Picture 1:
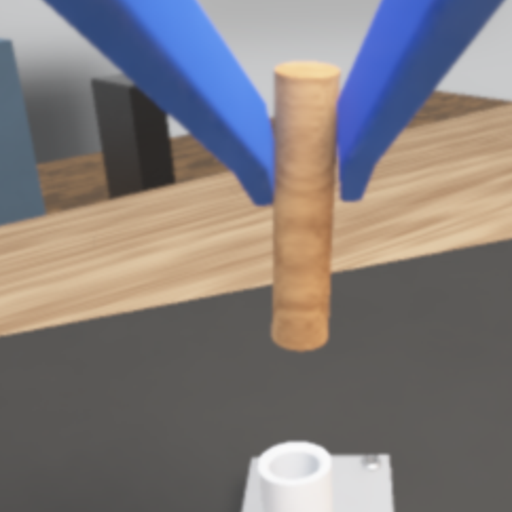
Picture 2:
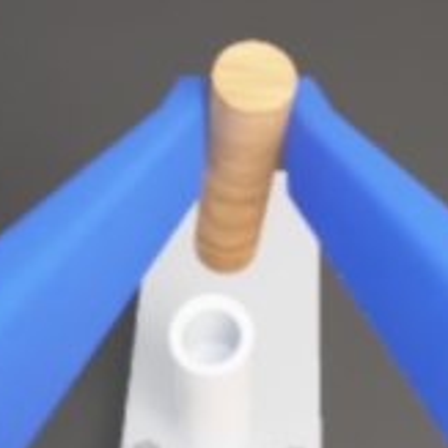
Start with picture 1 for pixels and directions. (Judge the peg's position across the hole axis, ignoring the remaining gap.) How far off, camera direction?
2.1 mm too far from the camera.
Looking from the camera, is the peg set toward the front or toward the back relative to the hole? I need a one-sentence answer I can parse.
It is set toward the back.
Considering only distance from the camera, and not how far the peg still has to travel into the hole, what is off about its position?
It is too far from the camera
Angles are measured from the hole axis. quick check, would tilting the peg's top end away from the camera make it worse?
no
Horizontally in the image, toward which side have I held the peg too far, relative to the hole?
The right.
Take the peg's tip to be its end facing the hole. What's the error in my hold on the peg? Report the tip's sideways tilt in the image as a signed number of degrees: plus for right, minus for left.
-4°
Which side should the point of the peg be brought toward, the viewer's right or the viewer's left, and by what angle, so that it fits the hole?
The viewer's right, 4°
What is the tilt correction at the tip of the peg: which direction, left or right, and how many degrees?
Right, 4°
